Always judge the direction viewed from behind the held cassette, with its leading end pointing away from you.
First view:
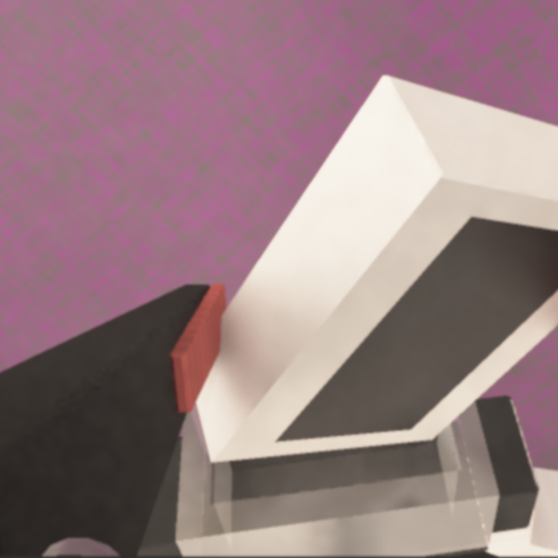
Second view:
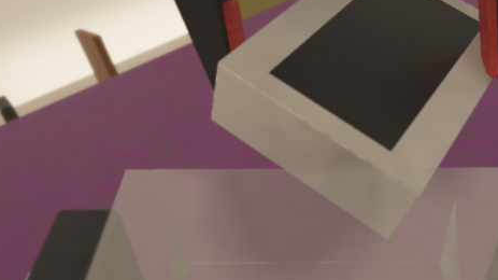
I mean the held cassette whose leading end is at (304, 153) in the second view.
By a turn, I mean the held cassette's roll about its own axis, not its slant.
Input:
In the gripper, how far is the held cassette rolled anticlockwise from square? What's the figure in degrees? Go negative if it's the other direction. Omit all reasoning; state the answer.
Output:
25

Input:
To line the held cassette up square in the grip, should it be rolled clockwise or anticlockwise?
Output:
clockwise
